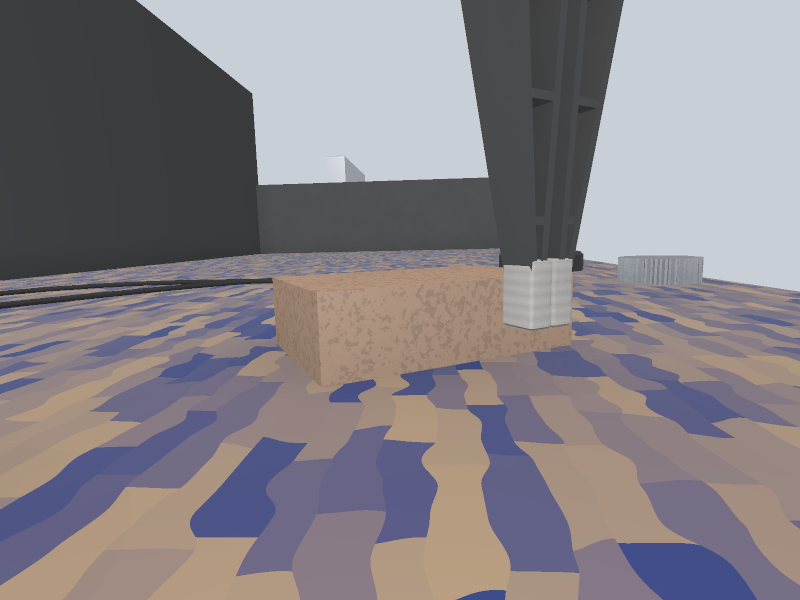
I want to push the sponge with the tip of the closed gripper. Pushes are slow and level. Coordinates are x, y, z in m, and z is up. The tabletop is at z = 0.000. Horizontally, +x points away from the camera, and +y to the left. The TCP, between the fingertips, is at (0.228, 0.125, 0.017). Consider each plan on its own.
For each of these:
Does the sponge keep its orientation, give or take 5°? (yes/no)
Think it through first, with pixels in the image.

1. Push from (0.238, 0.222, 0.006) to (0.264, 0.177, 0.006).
Center of mass: (417, 310)
Path: (180, 365) to (351, 340)
Looking along the push, its line passes 0.001 m right of the center of mass.
That leaves almost no lever to turn it.
Answer: yes

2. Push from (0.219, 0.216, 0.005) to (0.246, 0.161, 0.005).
Center of mass: (417, 310)
Path: (166, 390) to (398, 354)
Looking along the push, its line passes 0.027 m right of the center of mass.
Pushing on the right turns it counterclockwise.
Answer: no

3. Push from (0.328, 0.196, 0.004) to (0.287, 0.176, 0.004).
Center of mass: (417, 310)
Path: (324, 313) to (359, 330)
Looking along the push, its line passes 0.017 m right of the center of mass.
Pushing on the right turns it counterclockwise.
Answer: no

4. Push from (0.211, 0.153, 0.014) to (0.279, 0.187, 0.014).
Center of mass: (417, 310)
Path: (432, 356) to (327, 310)
Looking along the push, its line passes 0.030 m left of the center of mass.
Pushing on the left turns it clockwise.
Answer: no

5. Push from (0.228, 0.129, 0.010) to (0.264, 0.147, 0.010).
Center of mass: (417, 310)
Path: (520, 352) to (437, 326)
Looking along the push, its line passes 0.001 m left of the center of mass.
That leaves almost no lever to turn it.
Answer: yes
